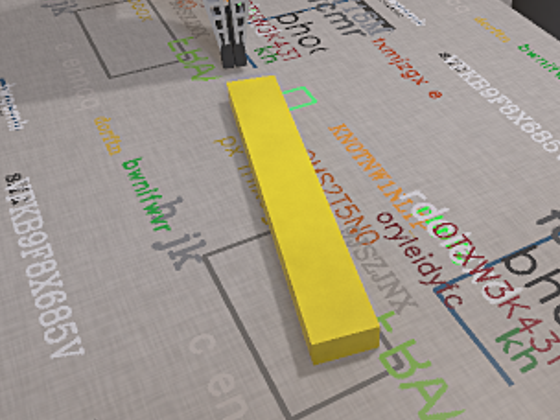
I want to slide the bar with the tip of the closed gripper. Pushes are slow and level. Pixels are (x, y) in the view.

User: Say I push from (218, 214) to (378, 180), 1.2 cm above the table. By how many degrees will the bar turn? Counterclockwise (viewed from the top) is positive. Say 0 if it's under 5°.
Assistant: 35
